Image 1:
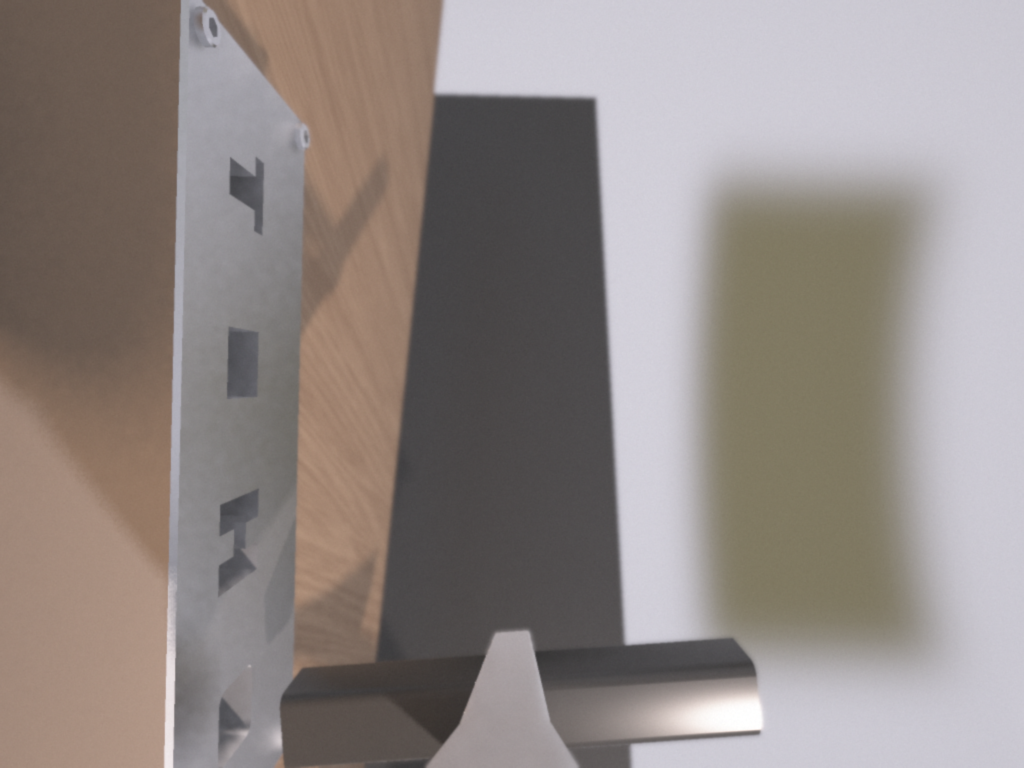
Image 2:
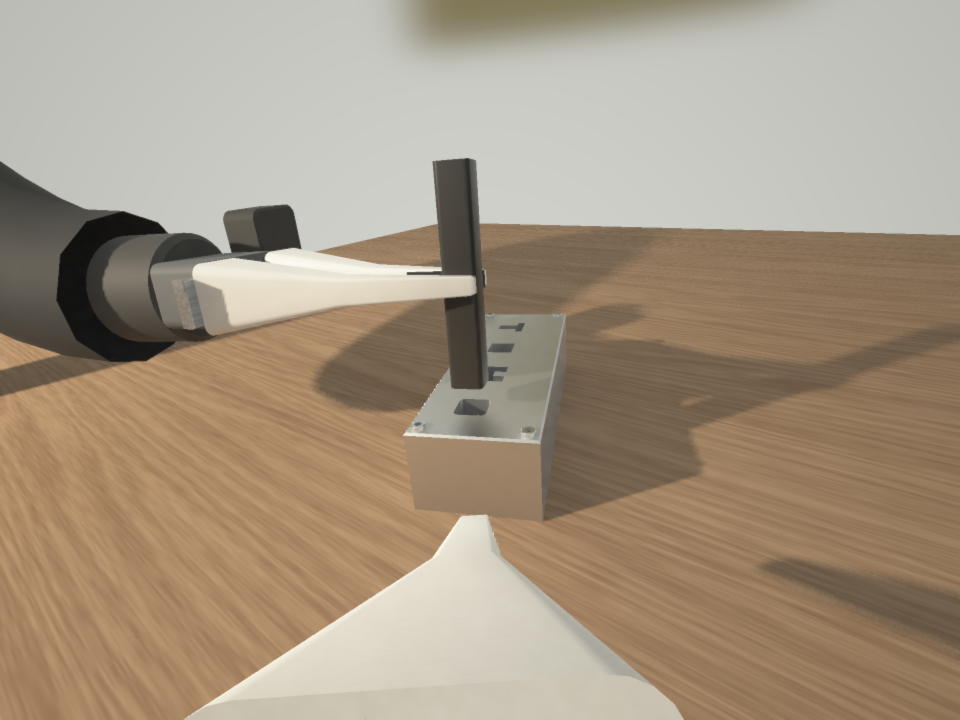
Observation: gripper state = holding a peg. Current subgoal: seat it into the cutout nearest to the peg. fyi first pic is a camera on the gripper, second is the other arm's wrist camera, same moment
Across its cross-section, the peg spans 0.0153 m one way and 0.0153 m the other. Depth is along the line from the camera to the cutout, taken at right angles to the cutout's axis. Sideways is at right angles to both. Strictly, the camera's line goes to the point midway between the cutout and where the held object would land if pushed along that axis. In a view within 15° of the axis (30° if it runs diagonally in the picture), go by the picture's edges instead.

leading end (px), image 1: [295, 715]
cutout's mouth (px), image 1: [236, 714]
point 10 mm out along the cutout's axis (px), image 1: [282, 715]
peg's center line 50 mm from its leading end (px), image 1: [527, 699]
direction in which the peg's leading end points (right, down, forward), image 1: [-1.00, 0.07, 0.00]
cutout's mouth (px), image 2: [472, 407]
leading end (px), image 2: [470, 383]
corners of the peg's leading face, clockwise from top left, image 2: [458, 377], [489, 377], [482, 389], [449, 388]
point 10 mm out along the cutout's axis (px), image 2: [470, 388]
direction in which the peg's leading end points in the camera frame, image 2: [0.06, 0.95, 0.31]
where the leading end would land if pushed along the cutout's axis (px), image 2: [472, 406]
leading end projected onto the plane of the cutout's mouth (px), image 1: [235, 714]

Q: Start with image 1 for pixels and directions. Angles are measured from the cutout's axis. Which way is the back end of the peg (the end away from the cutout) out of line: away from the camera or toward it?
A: Toward it

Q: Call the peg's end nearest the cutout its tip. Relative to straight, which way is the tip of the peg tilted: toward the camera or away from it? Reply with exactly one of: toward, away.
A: away

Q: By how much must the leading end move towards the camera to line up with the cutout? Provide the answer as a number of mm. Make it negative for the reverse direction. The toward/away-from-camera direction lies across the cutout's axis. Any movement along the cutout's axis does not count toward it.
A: -0.1

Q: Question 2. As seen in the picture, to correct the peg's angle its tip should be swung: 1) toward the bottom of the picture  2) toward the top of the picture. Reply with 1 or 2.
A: 2
